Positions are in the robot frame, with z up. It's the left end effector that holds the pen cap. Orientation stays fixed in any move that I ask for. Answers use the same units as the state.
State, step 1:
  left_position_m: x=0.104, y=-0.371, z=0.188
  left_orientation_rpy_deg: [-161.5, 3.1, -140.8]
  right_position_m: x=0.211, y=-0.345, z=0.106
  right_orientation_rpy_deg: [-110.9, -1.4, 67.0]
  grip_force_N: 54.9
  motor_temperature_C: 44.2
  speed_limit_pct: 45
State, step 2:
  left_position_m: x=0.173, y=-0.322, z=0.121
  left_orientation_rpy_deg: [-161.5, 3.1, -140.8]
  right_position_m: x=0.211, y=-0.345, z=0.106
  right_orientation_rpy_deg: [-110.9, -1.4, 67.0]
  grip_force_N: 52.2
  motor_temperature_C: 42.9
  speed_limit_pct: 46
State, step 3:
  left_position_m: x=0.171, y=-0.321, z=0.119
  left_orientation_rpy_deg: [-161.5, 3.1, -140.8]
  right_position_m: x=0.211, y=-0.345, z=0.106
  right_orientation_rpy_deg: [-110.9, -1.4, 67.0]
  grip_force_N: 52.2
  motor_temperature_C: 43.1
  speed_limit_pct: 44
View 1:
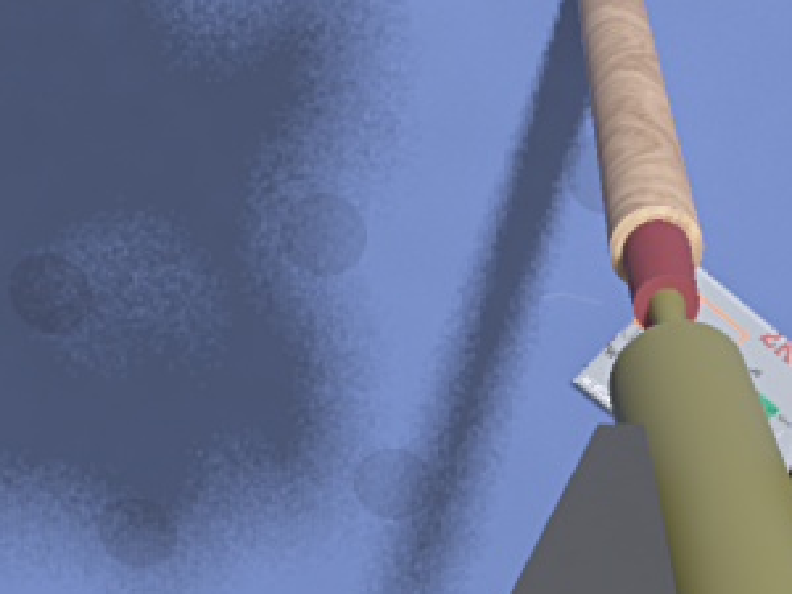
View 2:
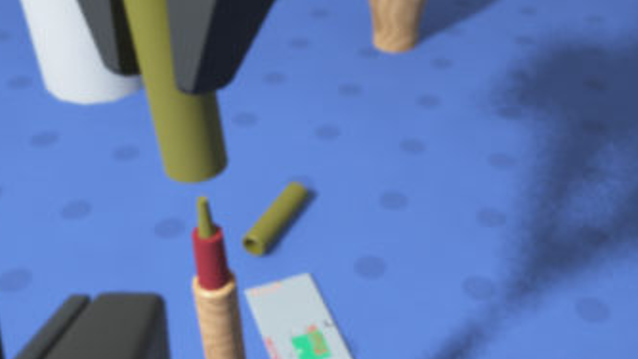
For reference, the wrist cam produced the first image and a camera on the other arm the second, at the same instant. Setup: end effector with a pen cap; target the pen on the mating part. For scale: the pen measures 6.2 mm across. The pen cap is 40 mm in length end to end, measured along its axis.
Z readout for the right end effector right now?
0.106 m

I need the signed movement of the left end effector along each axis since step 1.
x=0.067, y=0.050, z=-0.069

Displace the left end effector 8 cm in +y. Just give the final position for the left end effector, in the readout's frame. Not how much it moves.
x=0.171, y=-0.241, z=0.119

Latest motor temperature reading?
43.1 C
